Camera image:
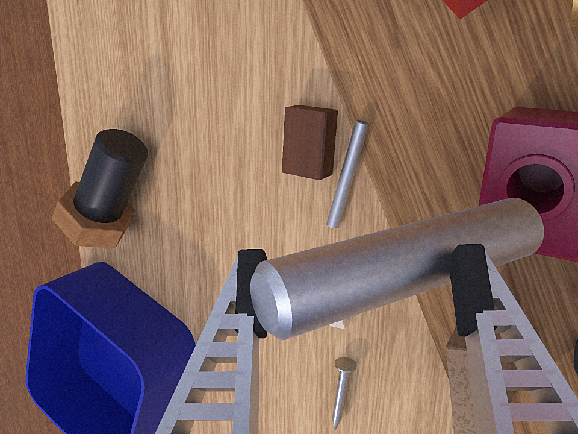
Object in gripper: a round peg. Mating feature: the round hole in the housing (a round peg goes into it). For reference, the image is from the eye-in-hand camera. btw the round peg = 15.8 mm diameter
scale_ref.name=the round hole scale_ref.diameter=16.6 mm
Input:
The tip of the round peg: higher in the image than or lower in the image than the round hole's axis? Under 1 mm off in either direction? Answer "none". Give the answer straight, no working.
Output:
Lower
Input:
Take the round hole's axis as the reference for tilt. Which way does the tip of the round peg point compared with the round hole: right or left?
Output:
Right
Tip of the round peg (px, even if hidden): (520, 225)
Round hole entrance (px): (534, 189)
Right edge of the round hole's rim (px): (563, 192)
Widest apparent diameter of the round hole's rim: 58 px
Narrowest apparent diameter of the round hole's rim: 50 px
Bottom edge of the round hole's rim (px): (530, 214)
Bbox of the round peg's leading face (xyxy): [501, 203, 541, 248]
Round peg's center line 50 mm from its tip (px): (370, 271)
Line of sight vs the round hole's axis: 14 degrees
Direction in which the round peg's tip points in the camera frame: [0.87, -0.19, 0.45]
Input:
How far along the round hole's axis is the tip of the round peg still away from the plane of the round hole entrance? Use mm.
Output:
Hard to tell from nearly end-on: roughly 24 to 42 mm. A look from the side would help.
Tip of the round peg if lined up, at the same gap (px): (521, 218)
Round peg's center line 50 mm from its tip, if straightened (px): (486, 303)
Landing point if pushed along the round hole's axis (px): (534, 195)
